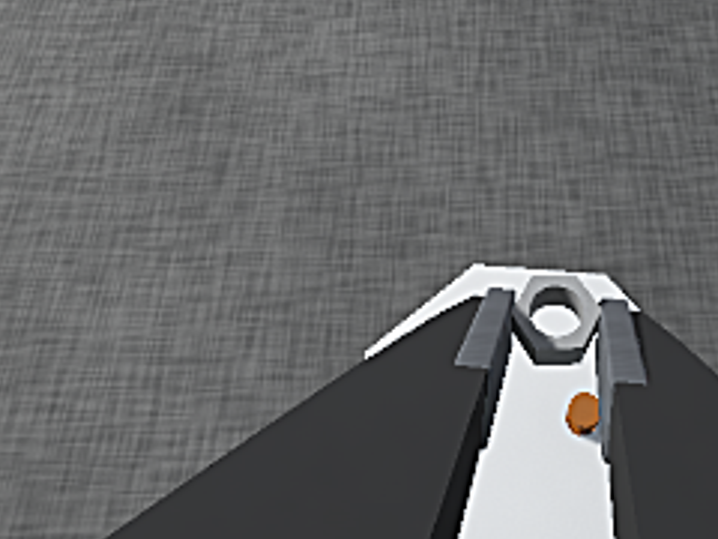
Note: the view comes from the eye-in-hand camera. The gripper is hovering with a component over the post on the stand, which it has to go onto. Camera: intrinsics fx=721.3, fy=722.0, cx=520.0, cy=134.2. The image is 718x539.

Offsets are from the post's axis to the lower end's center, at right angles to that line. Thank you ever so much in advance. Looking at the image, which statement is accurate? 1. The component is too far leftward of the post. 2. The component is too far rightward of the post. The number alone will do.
1
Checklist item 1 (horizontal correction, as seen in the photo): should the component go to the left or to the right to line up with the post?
Right
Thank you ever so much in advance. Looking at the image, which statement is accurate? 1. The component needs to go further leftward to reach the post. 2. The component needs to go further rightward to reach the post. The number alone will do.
2
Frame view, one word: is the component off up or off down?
up
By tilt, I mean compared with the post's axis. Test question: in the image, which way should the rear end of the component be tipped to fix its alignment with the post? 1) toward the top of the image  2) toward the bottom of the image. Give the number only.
2
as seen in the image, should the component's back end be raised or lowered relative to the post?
it should be lowered.
